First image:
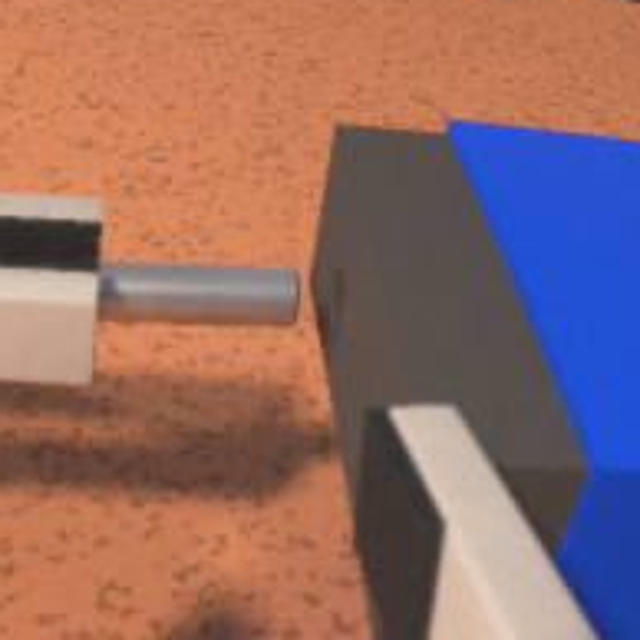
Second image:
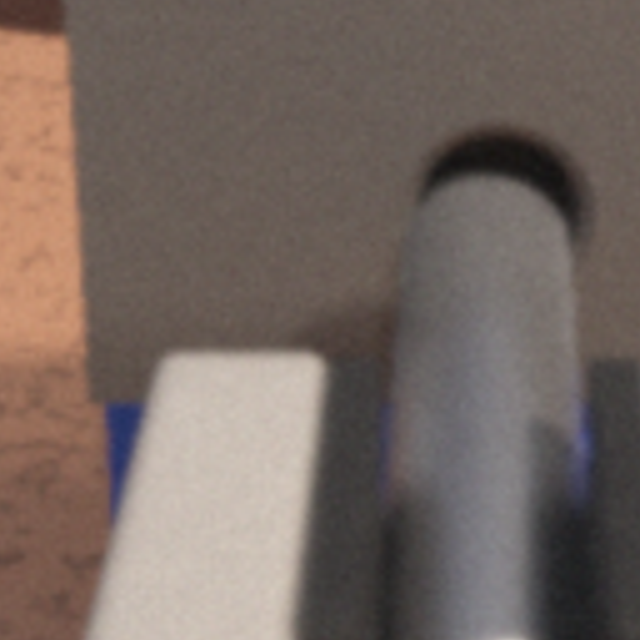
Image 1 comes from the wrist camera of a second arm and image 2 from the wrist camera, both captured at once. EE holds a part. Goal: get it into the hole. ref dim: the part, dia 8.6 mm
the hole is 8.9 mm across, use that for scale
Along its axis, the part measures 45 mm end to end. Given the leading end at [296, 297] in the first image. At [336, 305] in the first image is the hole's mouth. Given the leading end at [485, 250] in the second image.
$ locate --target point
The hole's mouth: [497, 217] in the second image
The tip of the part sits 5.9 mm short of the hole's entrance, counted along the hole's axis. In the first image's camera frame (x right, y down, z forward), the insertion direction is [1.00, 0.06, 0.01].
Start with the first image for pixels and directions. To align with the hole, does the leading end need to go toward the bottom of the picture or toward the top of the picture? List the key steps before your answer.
Leading end at [296, 297], hole at [336, 305]
Gap along the axis ≈ 5.9 mm
Pushed straight in, it lands at [336, 300]
Its miss has a component of 5.0 px toward the top of the picture
Scale that way ≈ 7.03 px/mm
Offset = 5.0 / 7.03 = 0.7 mm
Answer: down
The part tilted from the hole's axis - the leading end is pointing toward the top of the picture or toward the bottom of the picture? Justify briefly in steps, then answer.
Leading end at [296, 297]
20 mm back along its center line: [156, 293]
If it were straight, that would be at [156, 288]
The difference has a component of 4.6 px toward the bottom of the picture
At about 7.1 px/mm, that's 4.6 / 7.1 = 0.6 mm
Its back end leans asin(0.6 / 20) = 2° that way, so its leading end points toward the top of the picture
Answer: up
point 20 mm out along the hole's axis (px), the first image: [197, 296]
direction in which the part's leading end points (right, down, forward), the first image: [1.00, 0.03, -0.02]
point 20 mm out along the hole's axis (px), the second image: [499, 369]
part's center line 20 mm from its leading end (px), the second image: [485, 430]
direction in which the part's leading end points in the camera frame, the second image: [0.00, -0.41, 0.91]
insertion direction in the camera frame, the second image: [0.00, -0.38, 0.93]
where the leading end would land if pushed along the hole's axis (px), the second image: [485, 210]
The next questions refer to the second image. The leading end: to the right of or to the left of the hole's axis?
left
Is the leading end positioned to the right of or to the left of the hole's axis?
left
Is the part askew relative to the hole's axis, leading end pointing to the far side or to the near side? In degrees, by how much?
2° to the near side
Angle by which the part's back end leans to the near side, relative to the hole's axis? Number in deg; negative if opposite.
-2
